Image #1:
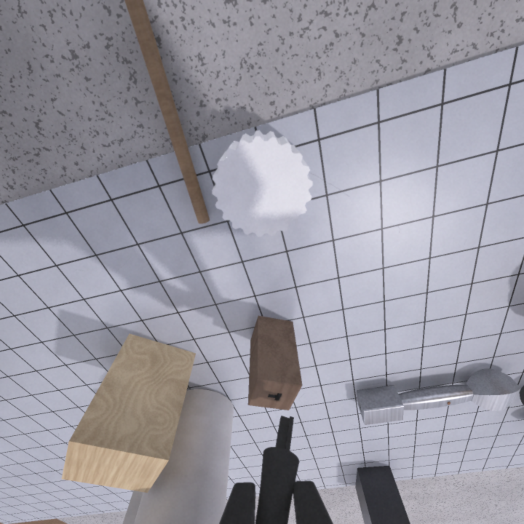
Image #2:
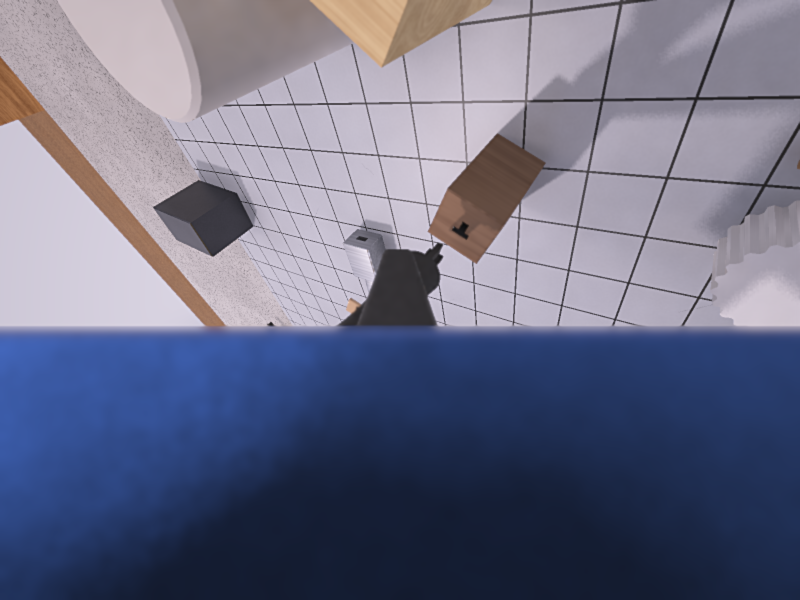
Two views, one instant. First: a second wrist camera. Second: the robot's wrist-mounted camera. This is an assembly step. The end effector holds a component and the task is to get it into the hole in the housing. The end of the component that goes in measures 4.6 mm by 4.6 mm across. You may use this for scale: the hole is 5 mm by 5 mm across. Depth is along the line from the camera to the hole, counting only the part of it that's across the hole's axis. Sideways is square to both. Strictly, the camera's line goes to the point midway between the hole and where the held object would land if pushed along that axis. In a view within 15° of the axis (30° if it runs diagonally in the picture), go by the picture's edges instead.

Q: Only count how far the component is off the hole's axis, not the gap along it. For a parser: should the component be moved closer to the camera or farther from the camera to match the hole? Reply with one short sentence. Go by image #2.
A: It should be moved closer to the camera.
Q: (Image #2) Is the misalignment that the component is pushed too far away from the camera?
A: Yes
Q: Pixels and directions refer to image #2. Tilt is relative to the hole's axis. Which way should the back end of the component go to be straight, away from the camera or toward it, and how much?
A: Away from the camera, 14 degrees.
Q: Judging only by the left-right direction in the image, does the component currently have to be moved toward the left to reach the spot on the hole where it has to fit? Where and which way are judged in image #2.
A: No
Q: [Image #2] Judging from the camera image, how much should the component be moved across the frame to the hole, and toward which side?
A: 2 mm toward the right
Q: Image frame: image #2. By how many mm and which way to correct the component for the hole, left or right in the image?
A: 2 mm right
